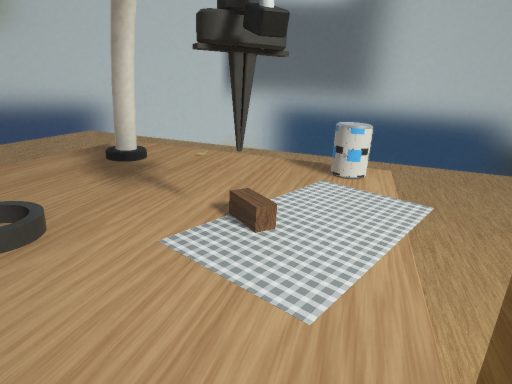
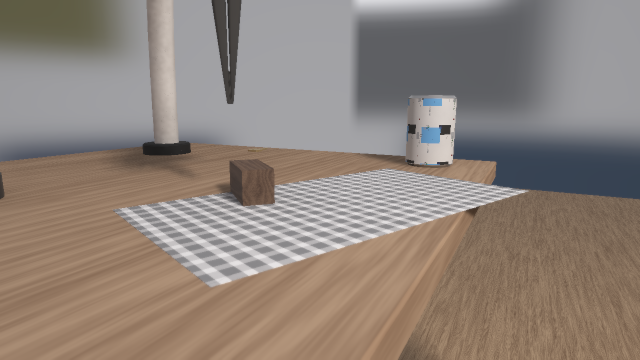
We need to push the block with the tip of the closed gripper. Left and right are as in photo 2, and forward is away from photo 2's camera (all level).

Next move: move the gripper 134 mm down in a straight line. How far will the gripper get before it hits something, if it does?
About 63 mm
